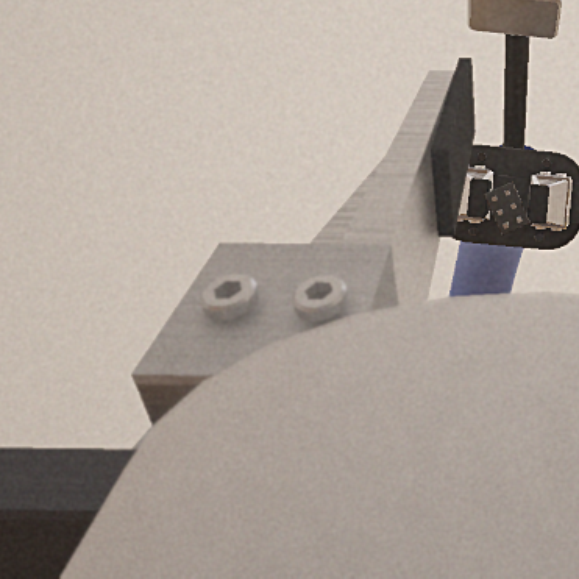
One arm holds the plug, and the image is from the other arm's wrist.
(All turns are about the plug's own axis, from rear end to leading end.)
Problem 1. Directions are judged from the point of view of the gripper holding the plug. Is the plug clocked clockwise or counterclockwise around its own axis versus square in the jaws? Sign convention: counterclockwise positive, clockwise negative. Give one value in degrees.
-29
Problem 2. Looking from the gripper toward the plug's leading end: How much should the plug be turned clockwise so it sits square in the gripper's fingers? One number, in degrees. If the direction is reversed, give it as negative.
-29
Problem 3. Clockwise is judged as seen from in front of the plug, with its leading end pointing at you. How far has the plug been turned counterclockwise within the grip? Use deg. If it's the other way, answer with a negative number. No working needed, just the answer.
29
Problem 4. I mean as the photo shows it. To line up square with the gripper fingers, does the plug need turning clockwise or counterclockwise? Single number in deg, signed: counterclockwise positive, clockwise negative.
-29
